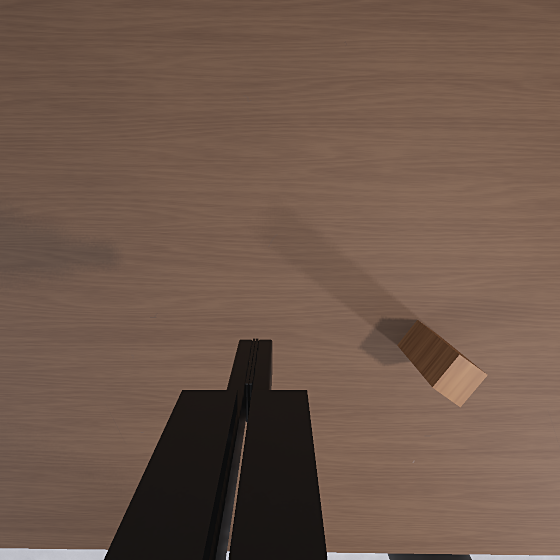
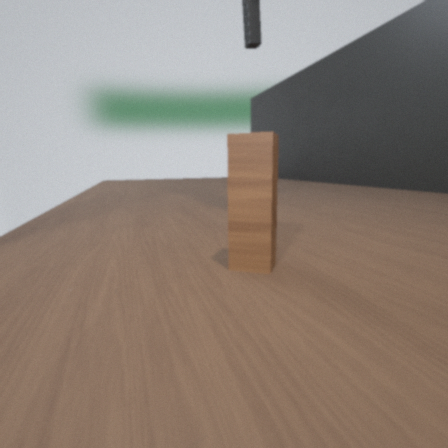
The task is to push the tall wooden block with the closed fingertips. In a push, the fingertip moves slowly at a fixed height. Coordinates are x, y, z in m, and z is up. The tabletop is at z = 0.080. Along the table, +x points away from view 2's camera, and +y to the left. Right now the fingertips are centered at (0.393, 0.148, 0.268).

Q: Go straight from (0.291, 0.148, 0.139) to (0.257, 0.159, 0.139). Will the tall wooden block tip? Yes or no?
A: Yes
